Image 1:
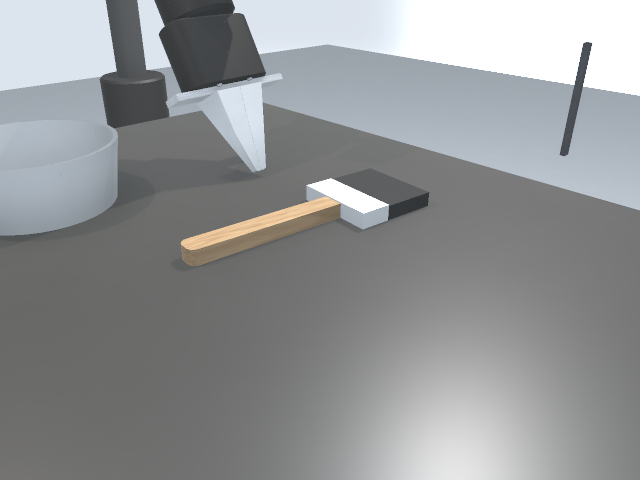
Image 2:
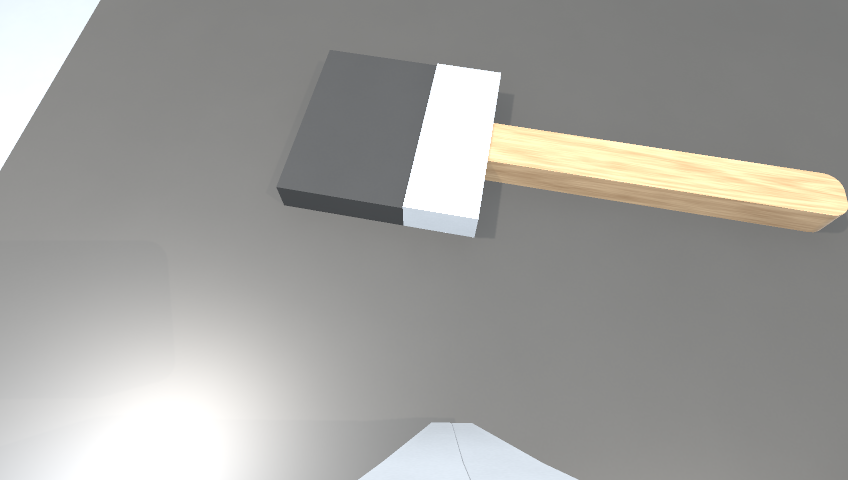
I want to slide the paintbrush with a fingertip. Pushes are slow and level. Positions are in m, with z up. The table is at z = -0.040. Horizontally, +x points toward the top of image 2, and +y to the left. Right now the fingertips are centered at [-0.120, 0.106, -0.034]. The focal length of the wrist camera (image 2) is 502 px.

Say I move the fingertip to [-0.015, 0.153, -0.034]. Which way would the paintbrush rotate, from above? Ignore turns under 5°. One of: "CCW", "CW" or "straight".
CW

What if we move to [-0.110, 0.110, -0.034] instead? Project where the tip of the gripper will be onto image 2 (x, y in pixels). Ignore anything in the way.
[434, 396]

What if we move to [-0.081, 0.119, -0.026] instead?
[407, 294]

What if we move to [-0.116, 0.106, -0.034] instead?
[450, 416]

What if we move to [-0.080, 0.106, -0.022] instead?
[450, 286]

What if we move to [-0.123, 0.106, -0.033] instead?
[451, 443]
